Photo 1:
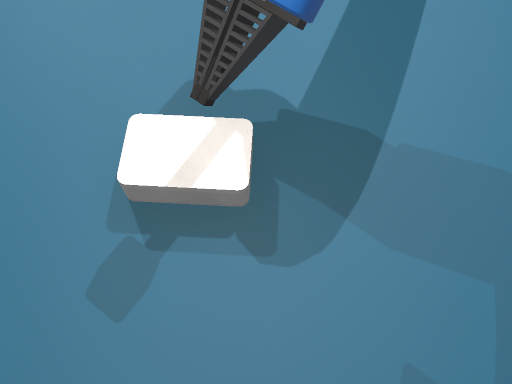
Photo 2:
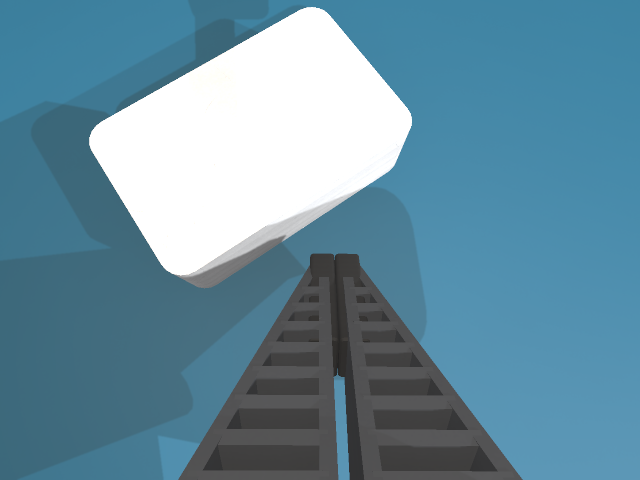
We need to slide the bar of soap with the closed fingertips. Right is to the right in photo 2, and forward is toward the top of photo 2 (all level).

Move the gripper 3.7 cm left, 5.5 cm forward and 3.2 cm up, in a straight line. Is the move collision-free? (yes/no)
no

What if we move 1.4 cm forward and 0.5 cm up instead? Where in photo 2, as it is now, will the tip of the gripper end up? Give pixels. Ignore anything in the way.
[334, 224]

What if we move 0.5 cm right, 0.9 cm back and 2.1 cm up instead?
[356, 291]
